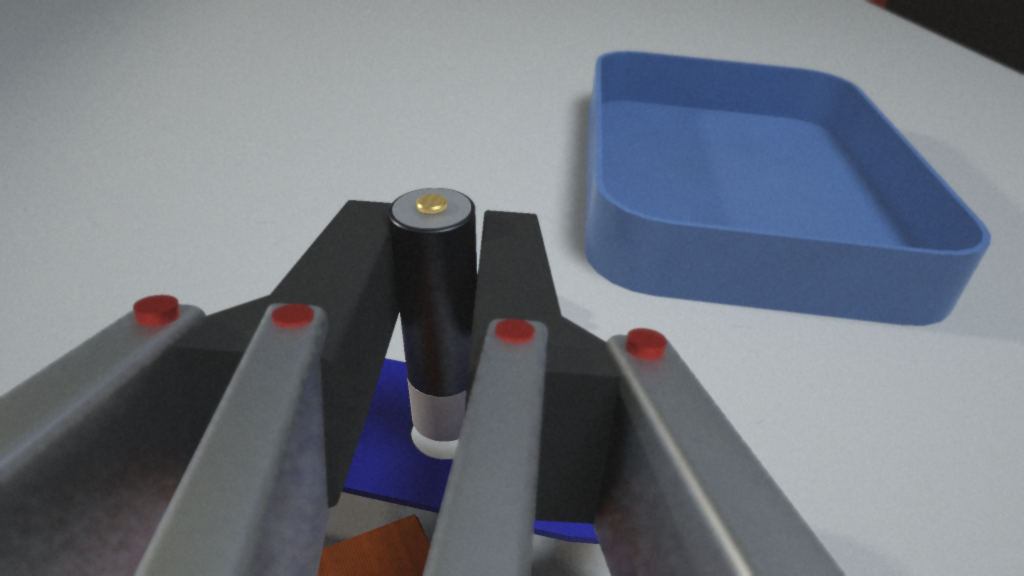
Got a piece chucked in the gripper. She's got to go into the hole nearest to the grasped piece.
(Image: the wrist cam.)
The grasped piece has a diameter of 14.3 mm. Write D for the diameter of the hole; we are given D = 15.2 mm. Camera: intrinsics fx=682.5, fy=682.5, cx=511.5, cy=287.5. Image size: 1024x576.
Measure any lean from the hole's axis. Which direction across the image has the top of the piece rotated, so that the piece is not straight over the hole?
Left
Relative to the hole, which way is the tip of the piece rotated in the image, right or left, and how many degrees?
Right, 4 degrees
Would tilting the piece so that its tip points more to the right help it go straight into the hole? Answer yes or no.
no
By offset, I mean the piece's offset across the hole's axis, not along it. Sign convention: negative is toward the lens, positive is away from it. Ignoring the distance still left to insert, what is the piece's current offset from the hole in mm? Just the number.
-2.2
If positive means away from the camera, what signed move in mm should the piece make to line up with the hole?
+2.2 mm
